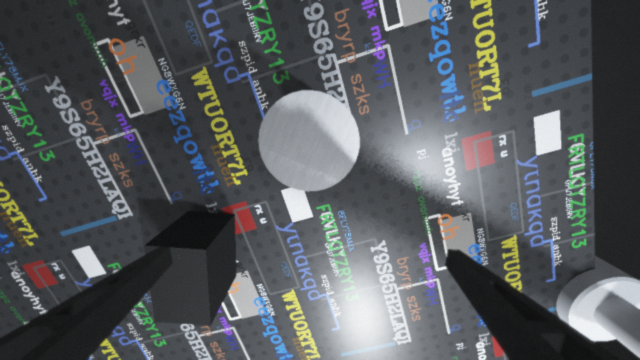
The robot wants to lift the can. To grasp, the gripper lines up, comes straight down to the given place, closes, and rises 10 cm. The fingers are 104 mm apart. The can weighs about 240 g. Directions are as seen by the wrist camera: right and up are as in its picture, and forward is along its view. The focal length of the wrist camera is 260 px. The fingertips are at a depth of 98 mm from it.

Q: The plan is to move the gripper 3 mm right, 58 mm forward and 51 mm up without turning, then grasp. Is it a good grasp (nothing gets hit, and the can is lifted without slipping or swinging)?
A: Yes
